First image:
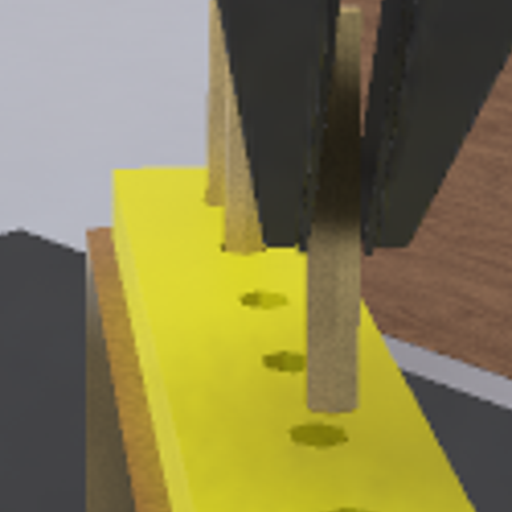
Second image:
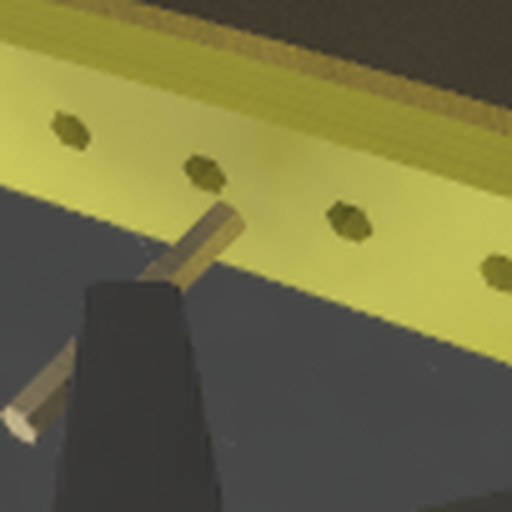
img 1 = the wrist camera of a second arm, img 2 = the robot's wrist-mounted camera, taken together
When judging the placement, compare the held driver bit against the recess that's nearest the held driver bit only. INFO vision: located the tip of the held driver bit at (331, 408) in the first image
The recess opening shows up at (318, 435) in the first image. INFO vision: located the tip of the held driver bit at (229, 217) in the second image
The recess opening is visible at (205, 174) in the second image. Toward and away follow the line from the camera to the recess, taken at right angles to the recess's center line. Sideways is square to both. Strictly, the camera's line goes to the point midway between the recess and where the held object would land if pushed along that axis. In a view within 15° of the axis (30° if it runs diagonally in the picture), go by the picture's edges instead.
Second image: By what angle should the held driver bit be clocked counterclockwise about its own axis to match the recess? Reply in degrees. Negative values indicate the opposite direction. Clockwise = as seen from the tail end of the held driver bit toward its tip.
4
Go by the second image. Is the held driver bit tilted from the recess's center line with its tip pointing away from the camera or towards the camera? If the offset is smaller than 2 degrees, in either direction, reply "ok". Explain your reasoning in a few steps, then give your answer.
If it were straight, the held driver bit would be seen about 50° from end-on
It's seen about 55° from end-on
Its tail end leans 55 - 50 = 5° away from the camera, so its tip points towards the camera
So: towards
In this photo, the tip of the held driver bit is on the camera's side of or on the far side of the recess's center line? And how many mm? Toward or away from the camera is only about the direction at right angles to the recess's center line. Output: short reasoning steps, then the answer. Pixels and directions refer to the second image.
The second image: tip at (229, 217), recess at (205, 174)
The first image: tip at (331, 408), recess at (318, 435)
Let g be the gap along the axis, d the offset away from the second image's camera, and s the offset to the right in the second image
s ≈ 5.1 mm
In the second image it looks 2.0 mm out along the axis: 0.76 g + 0.65 d - 0.01 s = 2.0
In the first image it looks 1.1 mm across the axis (right is positive): -0.95 d - 0.32 s = 1.1
Solving: g = 5.2 mm, d = -2.9 mm
So: camera's side, 2.9 mm
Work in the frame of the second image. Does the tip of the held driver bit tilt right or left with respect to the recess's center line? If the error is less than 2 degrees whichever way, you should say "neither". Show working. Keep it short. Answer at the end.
Tip at (229, 217)
30 mm back along its center line: (51, 392)
If it were straight, that would be at (86, 406)
The difference has a component of 35.5 px left
At about 10.18 px/mm, that's 35.5 / 10.18 = 3.5 mm
Its tail end leans asin(3.5 / 30) = 7° that way, so its tip points right
So: right
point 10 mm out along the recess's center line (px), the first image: (322, 333)
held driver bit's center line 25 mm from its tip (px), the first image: (332, 126)
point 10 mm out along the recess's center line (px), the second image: (161, 229)
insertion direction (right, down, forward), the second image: [0.50, -0.65, 0.58]
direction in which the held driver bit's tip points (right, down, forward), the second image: [0.62, -0.60, 0.50]
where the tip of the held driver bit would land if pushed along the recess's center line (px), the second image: (250, 189)
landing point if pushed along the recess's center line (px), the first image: (329, 461)
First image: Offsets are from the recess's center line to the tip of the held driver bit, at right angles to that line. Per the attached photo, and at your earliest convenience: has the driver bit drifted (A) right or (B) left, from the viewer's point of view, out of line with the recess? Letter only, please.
A
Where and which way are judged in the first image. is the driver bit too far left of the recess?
no
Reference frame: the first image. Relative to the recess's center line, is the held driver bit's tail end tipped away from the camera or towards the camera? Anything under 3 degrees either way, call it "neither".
away
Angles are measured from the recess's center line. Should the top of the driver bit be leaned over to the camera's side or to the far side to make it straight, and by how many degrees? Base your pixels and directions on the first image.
To the camera's side, 8 degrees.
